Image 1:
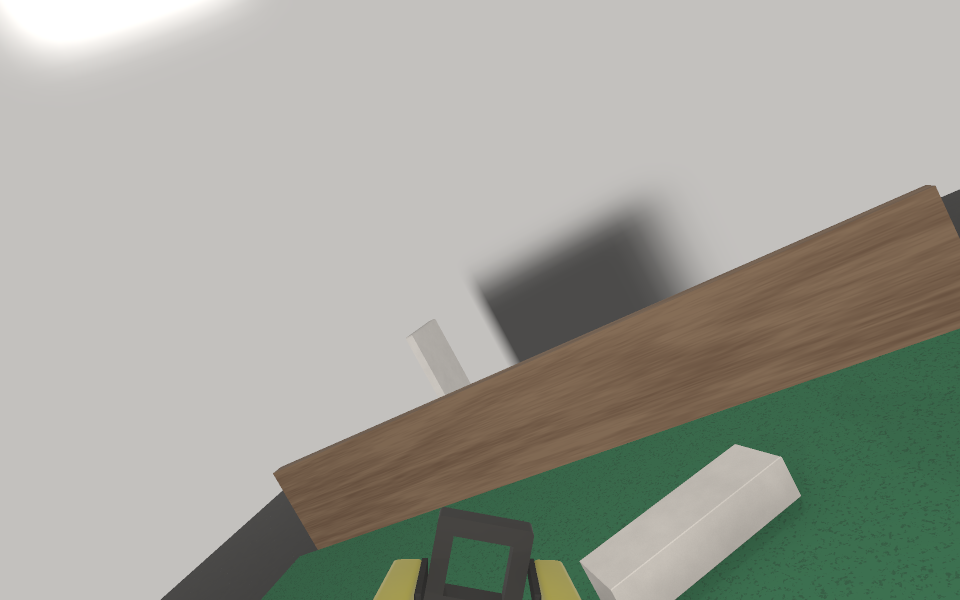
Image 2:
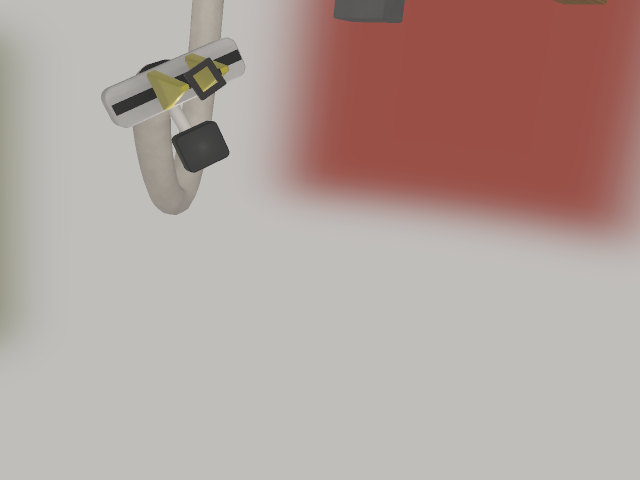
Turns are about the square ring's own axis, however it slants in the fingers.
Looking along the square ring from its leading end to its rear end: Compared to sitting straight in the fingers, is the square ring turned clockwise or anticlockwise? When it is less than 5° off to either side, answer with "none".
anticlockwise
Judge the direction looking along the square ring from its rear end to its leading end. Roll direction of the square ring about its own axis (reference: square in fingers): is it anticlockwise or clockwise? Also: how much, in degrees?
10° clockwise
